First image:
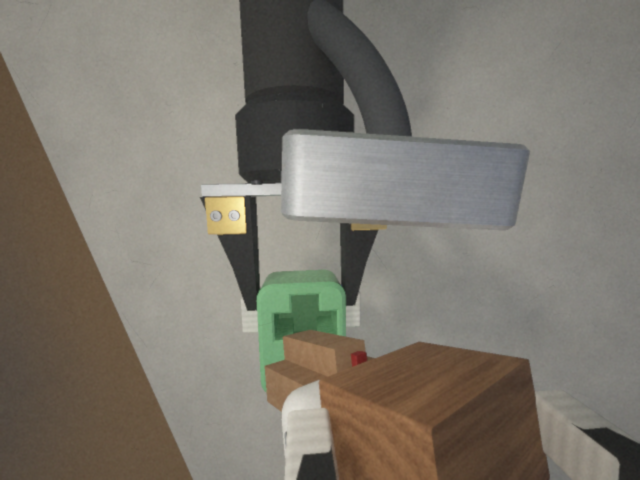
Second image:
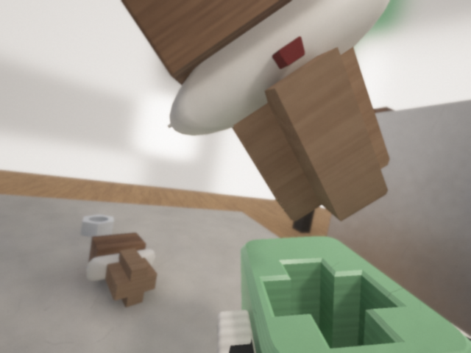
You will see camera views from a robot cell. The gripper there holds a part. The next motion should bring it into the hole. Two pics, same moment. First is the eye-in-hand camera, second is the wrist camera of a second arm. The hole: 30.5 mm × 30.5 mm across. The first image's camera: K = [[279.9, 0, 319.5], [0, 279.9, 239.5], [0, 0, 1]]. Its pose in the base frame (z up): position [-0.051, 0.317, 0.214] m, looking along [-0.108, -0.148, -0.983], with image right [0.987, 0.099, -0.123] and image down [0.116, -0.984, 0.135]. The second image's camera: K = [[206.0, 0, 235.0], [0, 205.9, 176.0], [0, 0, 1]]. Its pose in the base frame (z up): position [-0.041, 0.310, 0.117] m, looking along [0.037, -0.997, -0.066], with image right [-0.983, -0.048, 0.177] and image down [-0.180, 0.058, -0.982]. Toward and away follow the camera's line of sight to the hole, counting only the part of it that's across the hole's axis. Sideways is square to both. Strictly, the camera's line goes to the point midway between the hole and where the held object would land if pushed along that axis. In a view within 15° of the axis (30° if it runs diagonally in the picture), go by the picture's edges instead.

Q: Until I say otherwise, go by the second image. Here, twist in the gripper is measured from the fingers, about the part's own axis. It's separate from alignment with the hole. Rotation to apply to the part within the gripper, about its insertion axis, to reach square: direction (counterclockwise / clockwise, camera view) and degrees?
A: clockwise, 4°
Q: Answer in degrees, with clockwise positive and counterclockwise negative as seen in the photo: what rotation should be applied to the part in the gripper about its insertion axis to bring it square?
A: +4°
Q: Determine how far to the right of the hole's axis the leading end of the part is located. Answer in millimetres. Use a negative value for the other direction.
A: 0
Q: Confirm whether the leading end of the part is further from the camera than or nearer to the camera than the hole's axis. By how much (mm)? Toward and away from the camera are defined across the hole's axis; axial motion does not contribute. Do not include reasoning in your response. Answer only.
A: Further, 7 mm
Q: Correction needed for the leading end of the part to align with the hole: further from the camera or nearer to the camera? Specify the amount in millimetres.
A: Nearer, 7 mm
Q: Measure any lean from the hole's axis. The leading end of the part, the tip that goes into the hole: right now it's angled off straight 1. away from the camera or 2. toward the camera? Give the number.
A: 1
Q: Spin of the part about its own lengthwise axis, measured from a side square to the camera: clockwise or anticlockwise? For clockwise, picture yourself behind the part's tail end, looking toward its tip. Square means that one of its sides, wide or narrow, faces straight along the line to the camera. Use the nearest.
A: Anticlockwise
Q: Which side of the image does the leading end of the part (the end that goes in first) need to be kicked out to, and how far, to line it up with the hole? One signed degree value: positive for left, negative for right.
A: 21°
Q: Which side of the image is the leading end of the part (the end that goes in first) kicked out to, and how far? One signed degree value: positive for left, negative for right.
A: -21°
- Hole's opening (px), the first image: (306, 326)
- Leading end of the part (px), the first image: (298, 370)
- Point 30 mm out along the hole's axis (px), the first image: (308, 358)
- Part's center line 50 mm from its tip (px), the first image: (405, 416)
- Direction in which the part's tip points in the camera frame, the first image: [-0.58, 0.15, 0.80]
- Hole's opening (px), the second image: (324, 289)
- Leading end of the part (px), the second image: (328, 185)
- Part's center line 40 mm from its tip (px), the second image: (261, 45)
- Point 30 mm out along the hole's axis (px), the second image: (327, 178)
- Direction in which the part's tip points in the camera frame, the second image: [0.52, 0.78, 0.35]
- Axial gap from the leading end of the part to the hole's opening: 27 mm
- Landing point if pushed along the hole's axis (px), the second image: (325, 275)
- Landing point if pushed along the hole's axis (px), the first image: (298, 339)
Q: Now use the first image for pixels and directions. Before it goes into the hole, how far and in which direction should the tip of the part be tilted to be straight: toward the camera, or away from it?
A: 15° toward the camera
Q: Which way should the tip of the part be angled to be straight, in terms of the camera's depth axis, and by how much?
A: Toward the camera, 15°
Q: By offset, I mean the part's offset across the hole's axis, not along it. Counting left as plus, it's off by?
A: 4 mm
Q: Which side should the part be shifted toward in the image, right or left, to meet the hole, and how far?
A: Right, 4 mm
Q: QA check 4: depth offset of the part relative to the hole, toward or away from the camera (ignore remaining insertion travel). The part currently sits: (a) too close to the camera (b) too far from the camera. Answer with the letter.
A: b
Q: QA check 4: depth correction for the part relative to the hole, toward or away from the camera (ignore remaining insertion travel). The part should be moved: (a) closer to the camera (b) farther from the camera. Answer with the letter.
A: a
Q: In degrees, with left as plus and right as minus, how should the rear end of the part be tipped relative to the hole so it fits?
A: +32°
